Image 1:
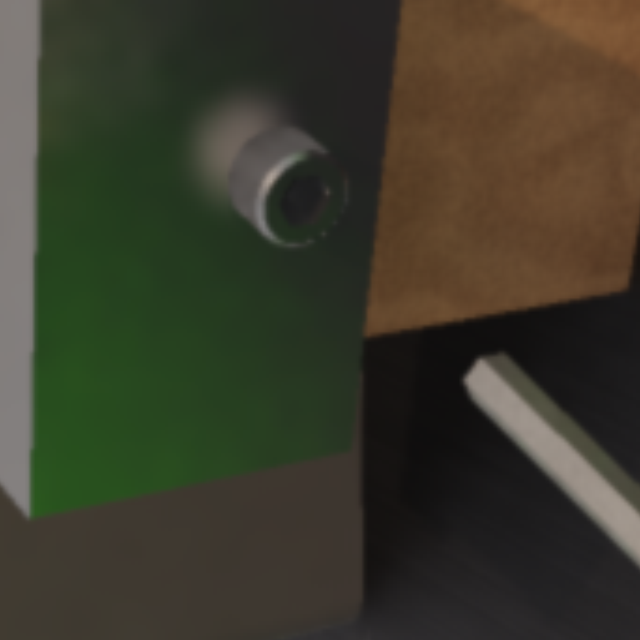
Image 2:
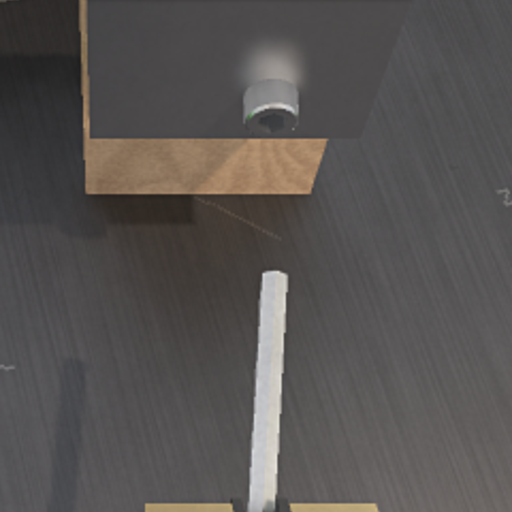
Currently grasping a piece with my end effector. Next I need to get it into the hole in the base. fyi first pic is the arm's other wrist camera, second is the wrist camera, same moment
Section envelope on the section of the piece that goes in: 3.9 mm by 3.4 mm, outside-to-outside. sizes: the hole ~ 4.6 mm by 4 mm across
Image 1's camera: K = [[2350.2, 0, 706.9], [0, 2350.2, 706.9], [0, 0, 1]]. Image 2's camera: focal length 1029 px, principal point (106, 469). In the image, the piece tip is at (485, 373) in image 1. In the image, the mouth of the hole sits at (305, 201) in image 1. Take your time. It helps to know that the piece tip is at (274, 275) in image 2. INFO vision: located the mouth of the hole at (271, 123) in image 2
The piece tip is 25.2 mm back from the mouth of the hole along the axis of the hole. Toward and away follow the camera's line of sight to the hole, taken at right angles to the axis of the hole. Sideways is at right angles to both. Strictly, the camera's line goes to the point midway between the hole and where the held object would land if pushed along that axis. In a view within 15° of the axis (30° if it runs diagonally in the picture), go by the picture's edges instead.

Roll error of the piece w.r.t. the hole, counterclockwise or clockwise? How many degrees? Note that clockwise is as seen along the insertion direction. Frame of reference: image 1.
0°
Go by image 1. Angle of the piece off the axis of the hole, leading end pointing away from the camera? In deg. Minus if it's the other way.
-6
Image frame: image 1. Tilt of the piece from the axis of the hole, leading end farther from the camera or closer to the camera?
closer
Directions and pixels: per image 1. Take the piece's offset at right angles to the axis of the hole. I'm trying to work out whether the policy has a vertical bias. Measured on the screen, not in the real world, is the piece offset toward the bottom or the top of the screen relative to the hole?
Bottom
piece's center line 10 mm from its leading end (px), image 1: (569, 456)
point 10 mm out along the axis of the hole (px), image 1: (373, 261)
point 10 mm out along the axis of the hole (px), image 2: (275, 181)
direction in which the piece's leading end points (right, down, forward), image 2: [0.10, -0.95, 0.28]
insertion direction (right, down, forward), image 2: [0.00, -0.95, 0.32]
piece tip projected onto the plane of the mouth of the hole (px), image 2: (265, 123)
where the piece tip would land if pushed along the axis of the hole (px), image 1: (304, 213)
